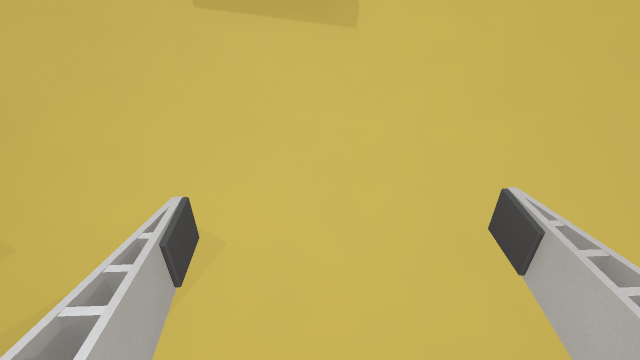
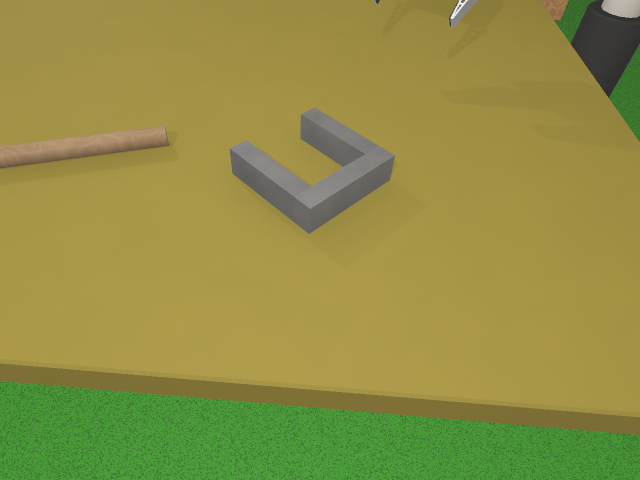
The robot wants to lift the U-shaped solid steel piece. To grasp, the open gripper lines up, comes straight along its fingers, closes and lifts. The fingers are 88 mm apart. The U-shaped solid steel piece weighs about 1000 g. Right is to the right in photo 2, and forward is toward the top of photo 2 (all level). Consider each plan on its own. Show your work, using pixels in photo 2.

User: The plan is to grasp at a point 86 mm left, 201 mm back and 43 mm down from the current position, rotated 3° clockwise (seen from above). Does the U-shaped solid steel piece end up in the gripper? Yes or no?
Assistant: Open fingertips: (291, 133) and (375, 176)
Their height above the table: 33 mm
Way in: clear.
The fingers overlap it by 1 mm from their tips.
They meet a corner or a slope.
That's too steep for friction to hold.
Answer: No

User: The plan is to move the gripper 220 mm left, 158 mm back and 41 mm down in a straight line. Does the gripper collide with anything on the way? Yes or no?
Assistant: Path of the gripper's tip: (411, 10) to (179, 116)
Height above the table: 75 mm to 35 mm
Nothing is in the way.
Answer: No

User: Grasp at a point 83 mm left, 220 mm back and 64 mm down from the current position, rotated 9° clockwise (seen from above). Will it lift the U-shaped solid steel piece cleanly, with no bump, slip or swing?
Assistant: Open fingertips: (298, 163) and (373, 215)
Their height above the table: 12 mm
Way in: clear.
The fingers overlap it by 33 mm from their tips.
Width at the pads: 18 mm
Once gripped, the pads press on it head-on.
Weight: about 1000 g
Center of mass: (320, 170)
The pads can hold that.
Answer: Yes.

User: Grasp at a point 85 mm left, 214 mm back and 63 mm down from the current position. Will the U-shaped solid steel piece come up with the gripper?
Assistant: Open fingertips: (290, 162) and (376, 205)
Their height above the table: 13 mm
Way in: clear.
The fingers overlap it by 32 mm from their tips.
Width at the pads: 19 mm
Once gripped, the pads press on it head-on.
Weight: about 1000 g
Center of mass: (320, 170)
The pads can hold that.
Answer: Yes.
